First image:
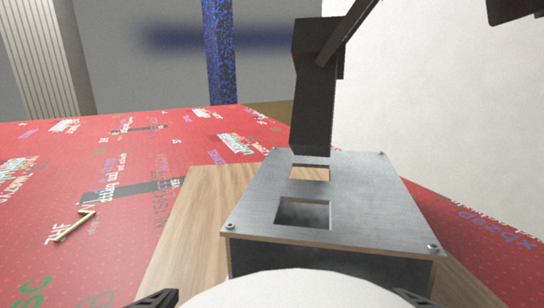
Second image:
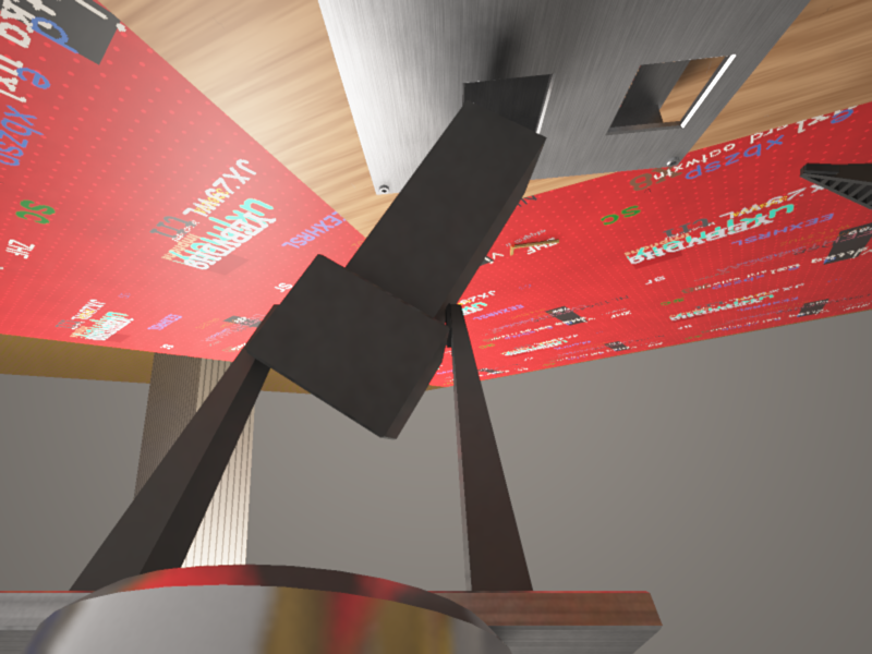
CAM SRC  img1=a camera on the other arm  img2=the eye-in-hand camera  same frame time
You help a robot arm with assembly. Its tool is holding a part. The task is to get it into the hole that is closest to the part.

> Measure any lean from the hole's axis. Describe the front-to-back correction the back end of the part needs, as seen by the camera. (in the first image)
Leaning toward the camera
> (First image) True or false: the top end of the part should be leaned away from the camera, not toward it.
False
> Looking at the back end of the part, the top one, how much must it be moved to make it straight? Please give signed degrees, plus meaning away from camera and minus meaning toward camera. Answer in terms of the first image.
-35°
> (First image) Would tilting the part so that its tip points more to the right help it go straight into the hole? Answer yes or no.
yes
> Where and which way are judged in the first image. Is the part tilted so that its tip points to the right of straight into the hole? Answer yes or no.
no
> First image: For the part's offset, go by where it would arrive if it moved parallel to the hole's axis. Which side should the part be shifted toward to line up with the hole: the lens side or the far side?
the lens side
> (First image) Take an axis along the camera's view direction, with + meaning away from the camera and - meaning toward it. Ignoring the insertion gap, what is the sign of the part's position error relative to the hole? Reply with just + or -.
+
